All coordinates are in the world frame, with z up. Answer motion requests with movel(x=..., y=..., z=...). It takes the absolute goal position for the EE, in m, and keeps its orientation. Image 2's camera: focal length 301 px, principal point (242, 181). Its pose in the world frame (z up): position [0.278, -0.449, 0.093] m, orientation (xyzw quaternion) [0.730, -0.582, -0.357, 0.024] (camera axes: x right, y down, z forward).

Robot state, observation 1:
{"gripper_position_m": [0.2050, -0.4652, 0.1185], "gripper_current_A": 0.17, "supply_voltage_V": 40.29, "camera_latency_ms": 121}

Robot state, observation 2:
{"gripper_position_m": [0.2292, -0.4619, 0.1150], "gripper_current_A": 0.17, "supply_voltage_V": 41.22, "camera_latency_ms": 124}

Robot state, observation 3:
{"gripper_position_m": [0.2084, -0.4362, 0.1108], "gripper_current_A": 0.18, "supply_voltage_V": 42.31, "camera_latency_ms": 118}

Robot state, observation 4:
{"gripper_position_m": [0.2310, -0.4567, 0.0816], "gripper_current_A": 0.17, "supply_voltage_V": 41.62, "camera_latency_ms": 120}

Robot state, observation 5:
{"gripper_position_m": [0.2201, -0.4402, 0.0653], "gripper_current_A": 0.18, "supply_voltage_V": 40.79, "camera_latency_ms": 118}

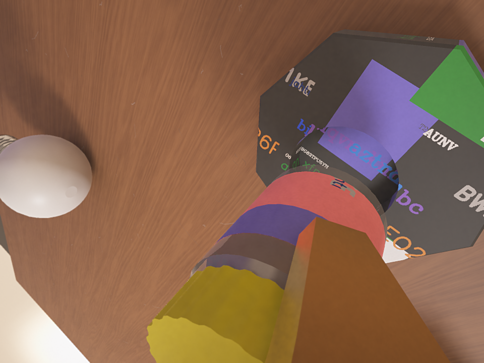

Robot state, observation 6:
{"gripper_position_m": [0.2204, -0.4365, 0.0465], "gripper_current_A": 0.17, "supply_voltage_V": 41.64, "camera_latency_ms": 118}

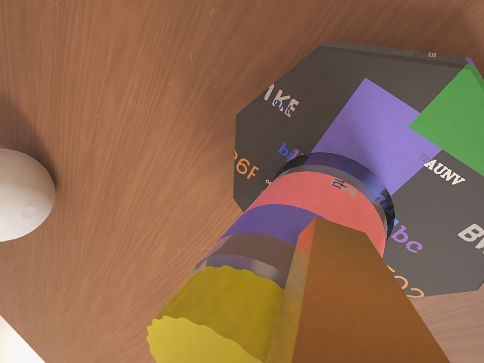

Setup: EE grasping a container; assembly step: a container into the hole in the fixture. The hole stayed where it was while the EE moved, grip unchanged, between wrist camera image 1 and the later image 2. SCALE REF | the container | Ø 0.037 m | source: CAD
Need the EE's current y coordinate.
-0.4365
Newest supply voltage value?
41.64 V
